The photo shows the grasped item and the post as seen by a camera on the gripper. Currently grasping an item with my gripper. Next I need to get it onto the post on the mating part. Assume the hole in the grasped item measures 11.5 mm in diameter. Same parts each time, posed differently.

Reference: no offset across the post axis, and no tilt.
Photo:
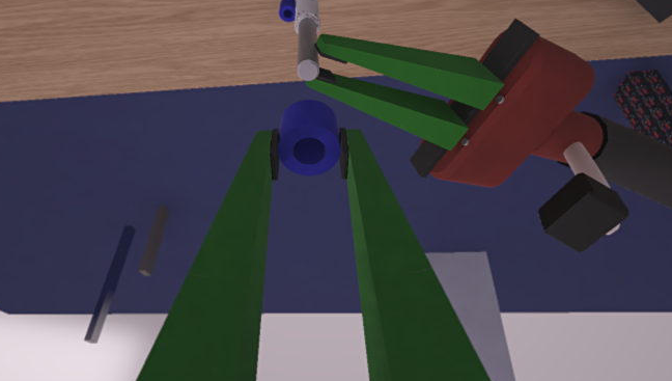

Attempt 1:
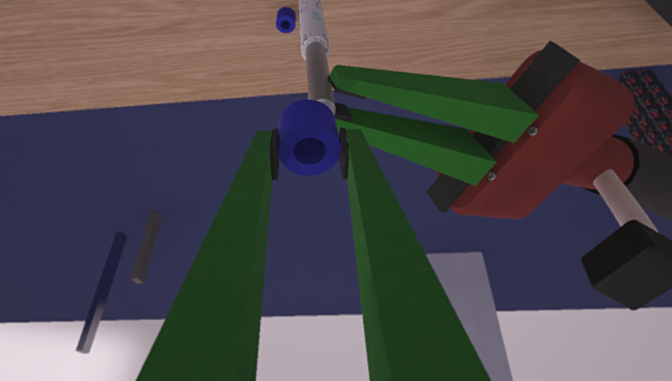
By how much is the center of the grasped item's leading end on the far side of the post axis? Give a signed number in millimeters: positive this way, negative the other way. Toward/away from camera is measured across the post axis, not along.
-1.1
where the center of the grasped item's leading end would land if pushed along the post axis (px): (306, 110)
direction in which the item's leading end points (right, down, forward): [-0.08, -0.62, 0.78]

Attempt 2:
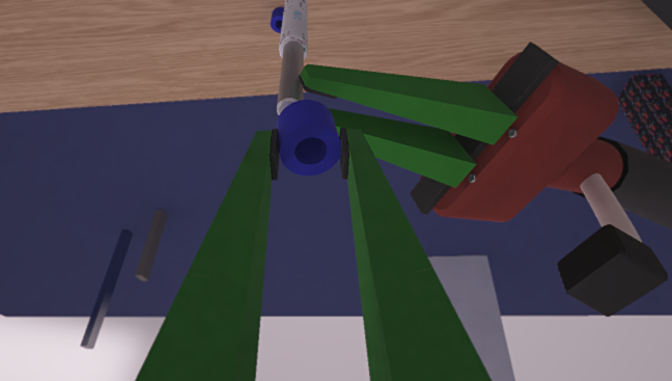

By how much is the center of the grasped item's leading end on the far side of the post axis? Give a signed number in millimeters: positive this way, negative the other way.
-0.6
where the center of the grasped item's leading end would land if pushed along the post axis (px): (305, 110)
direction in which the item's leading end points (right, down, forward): [-0.15, -0.61, 0.78]

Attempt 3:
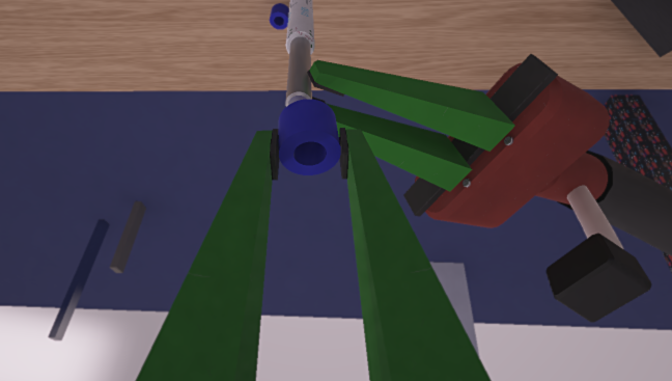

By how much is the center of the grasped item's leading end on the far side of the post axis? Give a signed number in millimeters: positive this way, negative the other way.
-0.1
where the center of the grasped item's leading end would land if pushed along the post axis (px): (307, 104)
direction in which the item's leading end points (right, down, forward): [-0.08, -0.71, 0.69]

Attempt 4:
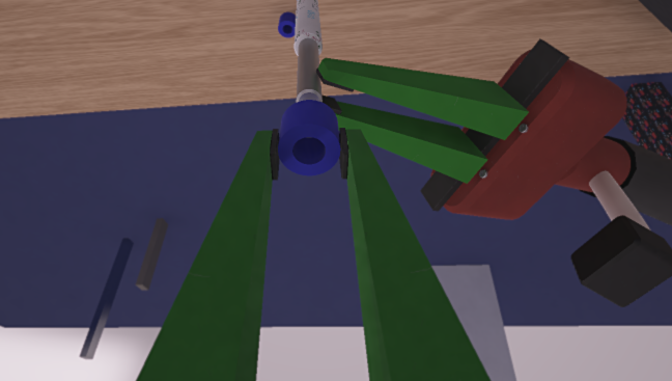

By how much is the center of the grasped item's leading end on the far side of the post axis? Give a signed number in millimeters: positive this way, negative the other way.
1.5
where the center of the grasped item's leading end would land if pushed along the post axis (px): (309, 105)
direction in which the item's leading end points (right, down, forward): [-0.01, -0.60, 0.80]

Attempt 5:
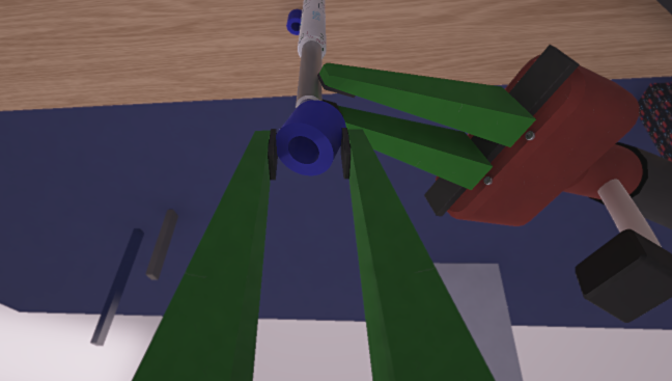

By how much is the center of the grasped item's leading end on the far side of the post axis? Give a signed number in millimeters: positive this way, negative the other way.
0.0
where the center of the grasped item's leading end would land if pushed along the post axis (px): (319, 108)
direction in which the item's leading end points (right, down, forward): [0.30, -0.57, 0.76]
